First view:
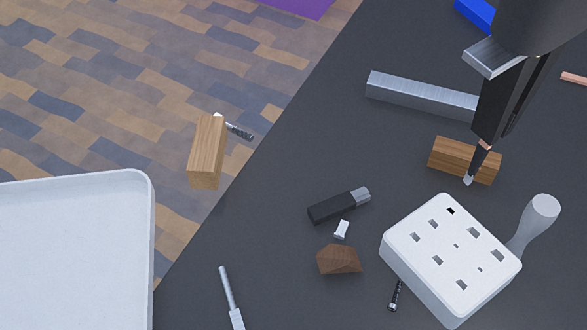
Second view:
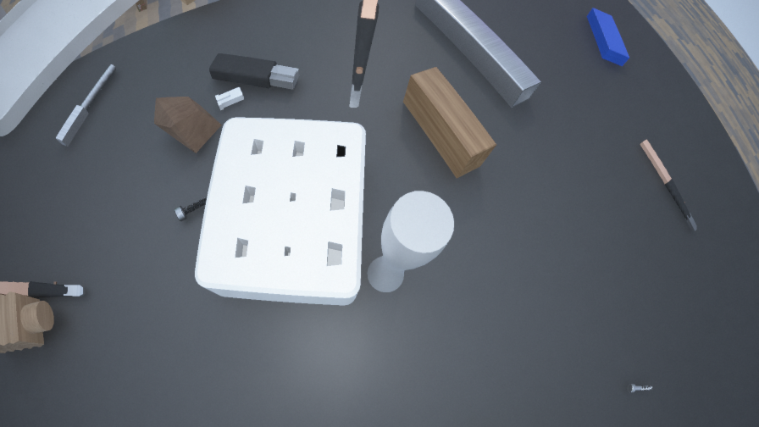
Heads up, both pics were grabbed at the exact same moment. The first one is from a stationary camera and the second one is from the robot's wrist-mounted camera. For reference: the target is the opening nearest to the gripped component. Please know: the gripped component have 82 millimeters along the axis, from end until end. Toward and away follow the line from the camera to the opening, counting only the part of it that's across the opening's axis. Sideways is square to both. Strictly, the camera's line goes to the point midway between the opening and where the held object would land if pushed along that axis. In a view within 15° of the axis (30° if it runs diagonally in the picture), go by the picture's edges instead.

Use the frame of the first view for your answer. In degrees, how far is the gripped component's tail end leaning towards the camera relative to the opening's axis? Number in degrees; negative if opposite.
-1
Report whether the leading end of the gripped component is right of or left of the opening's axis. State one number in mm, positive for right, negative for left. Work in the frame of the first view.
1.9
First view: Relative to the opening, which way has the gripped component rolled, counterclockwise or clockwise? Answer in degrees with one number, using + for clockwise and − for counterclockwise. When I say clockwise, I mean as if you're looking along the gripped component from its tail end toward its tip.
2
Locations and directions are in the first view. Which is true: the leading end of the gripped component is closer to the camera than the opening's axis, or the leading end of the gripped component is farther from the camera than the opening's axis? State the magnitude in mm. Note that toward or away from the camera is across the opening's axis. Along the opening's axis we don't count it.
Farther, 3.2 mm
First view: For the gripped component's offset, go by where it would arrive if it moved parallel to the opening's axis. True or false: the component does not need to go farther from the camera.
True
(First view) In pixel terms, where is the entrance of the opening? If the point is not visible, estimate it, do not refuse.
[450, 210]
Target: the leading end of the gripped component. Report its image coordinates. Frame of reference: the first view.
[466, 183]
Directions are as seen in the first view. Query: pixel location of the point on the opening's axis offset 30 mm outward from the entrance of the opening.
[460, 190]
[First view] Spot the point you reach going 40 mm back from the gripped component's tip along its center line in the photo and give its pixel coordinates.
[482, 149]
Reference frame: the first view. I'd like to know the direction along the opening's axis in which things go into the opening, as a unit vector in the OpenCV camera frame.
[0.01, 0.58, 0.81]
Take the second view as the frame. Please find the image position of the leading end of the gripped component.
[354, 104]
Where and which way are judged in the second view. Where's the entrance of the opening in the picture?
[341, 151]
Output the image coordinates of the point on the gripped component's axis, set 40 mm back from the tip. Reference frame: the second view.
[366, 22]
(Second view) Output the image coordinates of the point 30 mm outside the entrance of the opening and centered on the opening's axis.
[343, 113]
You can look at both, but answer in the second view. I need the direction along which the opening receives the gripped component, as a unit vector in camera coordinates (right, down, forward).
[-0.12, 0.35, 0.93]
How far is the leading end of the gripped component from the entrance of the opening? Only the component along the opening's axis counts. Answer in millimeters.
36.8 mm
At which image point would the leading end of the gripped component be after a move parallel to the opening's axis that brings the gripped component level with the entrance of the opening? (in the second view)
[349, 152]
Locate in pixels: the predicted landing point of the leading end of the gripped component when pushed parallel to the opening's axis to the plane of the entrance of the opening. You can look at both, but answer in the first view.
[454, 208]
